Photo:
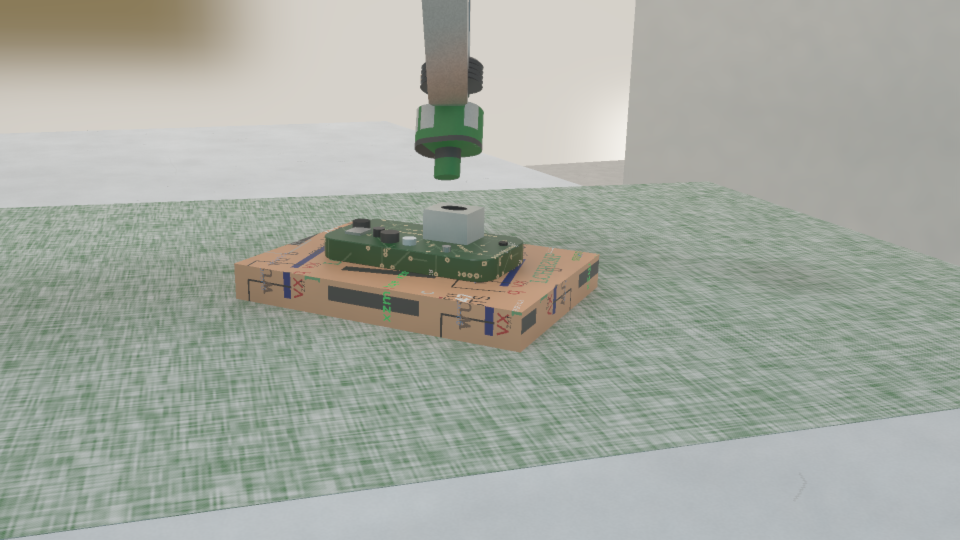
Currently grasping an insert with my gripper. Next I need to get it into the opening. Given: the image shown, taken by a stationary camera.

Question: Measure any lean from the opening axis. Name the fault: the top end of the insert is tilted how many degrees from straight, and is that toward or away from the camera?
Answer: 28 degrees away from the camera
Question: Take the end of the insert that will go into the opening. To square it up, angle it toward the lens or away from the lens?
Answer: Away from the lens
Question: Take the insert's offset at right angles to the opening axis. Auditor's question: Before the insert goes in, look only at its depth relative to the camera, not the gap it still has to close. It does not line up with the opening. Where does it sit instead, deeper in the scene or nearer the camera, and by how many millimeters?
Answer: Nearer the camera, 8 mm
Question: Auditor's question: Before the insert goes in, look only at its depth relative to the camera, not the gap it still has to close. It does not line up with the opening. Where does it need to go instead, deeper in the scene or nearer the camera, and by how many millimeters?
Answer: Deeper in the scene, 8 mm
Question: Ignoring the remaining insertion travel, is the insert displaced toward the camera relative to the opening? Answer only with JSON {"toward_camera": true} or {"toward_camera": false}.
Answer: {"toward_camera": true}
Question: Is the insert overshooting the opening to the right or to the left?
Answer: left
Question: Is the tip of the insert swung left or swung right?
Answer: It's swung left.
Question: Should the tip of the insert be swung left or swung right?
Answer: It should be swung right.
